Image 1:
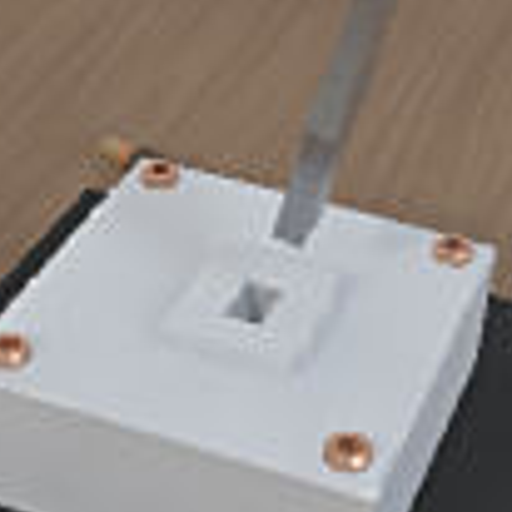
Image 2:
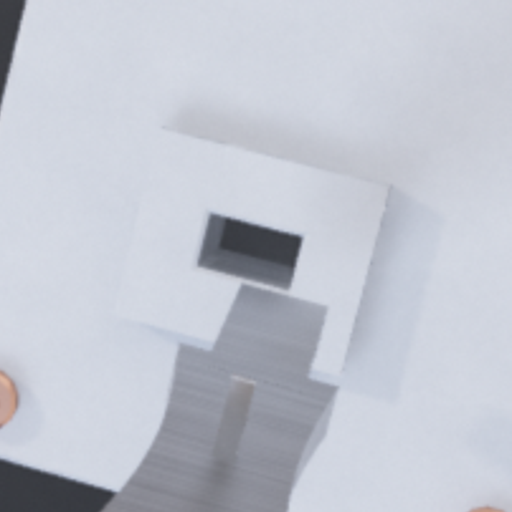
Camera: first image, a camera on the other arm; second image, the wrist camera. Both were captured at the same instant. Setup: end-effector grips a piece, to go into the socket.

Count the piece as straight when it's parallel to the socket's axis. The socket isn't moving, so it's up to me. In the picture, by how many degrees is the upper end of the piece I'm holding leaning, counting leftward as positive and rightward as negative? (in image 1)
-11°
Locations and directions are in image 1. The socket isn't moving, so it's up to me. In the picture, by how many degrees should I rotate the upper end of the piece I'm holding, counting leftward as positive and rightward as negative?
11°
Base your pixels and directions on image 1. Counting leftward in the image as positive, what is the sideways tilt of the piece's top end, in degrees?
-11°
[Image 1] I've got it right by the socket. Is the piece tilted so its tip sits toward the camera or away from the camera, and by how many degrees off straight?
Tip away from the camera, 3°
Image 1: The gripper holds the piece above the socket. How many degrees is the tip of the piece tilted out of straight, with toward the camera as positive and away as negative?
-3°
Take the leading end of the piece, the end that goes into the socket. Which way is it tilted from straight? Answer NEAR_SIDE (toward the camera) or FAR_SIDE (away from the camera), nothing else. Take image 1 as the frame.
FAR_SIDE
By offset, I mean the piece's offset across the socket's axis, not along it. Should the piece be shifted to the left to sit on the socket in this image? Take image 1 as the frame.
Yes
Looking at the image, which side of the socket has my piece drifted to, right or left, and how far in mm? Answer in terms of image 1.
Right, 4.8 mm
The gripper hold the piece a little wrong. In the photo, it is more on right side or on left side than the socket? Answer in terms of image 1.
Right side
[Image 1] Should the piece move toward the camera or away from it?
toward
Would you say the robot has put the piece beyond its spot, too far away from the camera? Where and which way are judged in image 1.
Yes
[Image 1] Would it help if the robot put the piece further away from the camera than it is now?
No
